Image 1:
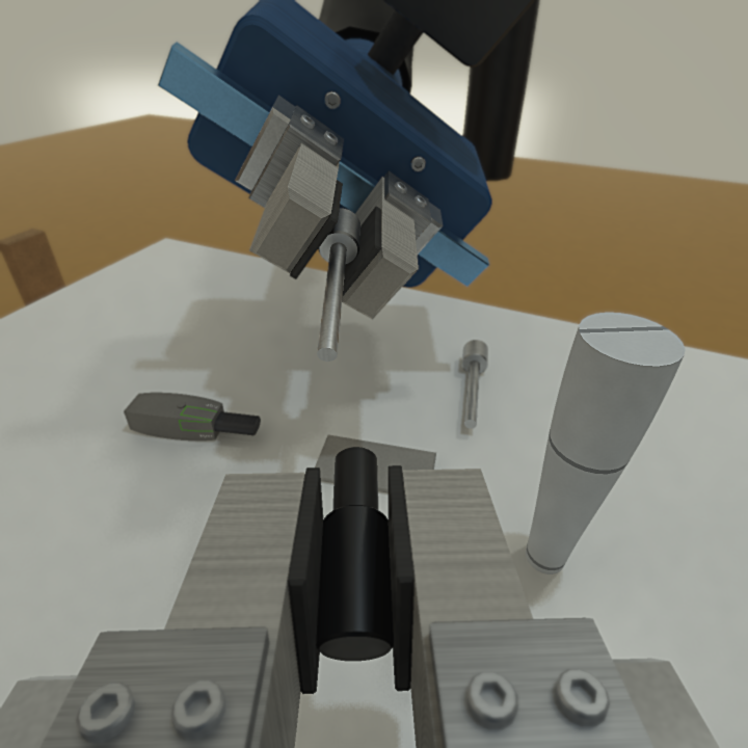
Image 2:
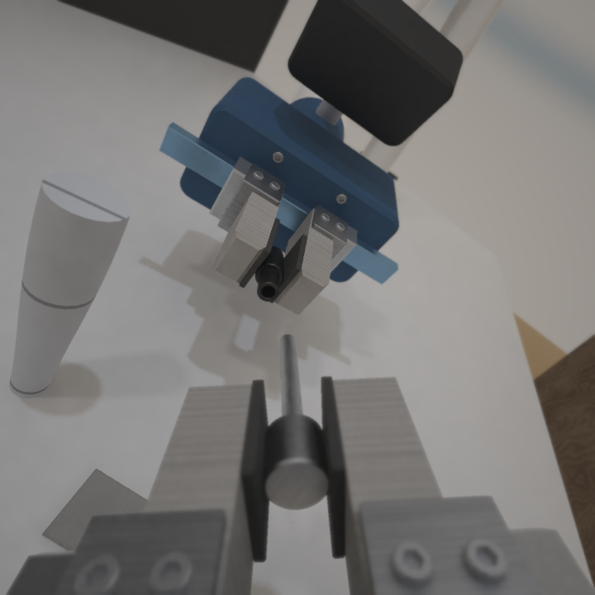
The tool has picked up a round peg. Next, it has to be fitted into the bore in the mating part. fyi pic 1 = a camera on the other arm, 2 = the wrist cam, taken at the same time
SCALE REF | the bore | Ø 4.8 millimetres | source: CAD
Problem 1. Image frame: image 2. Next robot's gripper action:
Swing the round peg's tail end 7 deg farther from the camera, pivoting on its leading end. Move the round peg 6.7 mm left and 1.6 mm closer to the camera. Then push it straight in.
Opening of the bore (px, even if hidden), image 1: (356, 458)
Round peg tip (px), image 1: (327, 354)
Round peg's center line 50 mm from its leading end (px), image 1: (340, 228)
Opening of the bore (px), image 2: (268, 292)
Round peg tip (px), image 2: (287, 341)
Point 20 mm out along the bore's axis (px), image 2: (265, 322)
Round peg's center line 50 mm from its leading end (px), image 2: (296, 478)
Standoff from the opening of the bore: 27.4 mm
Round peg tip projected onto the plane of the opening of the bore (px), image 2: (287, 296)
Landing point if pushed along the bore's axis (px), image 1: (320, 452)
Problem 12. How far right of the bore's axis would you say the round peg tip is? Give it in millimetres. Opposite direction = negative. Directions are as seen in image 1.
-6.7
